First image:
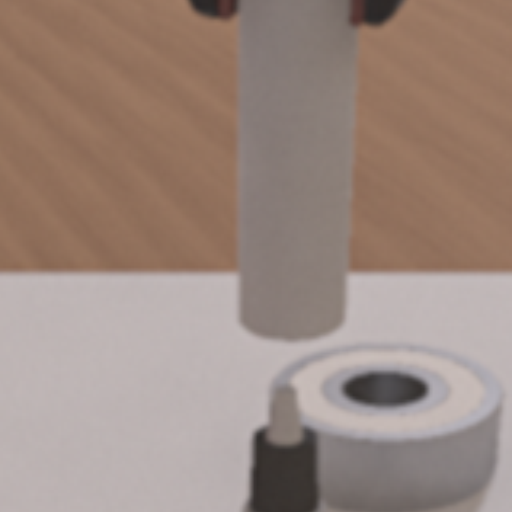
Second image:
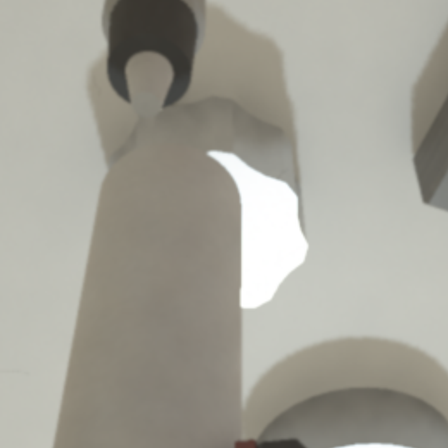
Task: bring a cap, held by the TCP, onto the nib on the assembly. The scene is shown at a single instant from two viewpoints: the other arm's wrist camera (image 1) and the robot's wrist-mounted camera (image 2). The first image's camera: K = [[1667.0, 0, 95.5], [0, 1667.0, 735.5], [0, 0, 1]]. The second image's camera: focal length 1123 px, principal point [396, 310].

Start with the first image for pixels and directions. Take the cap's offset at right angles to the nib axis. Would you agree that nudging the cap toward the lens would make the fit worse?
No
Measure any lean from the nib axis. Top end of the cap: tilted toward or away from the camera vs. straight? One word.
toward
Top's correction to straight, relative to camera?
2° away from the camera.
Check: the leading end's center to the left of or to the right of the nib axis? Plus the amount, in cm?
0.06 cm right
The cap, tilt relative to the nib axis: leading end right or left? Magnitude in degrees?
0°
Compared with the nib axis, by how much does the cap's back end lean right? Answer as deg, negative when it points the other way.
0
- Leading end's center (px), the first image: [291, 320]
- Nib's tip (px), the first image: [285, 389]
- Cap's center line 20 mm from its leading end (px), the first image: [296, 133]
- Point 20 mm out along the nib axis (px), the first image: [288, 203]
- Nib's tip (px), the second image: [146, 105]
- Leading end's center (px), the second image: [171, 202]
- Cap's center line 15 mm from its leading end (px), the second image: [161, 317]
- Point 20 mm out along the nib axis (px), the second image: [132, 252]
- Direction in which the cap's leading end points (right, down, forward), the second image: [-0.10, -0.63, 0.77]
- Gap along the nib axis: 0.51 cm
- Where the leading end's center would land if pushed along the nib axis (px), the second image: [173, 168]
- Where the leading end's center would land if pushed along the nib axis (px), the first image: [291, 364]
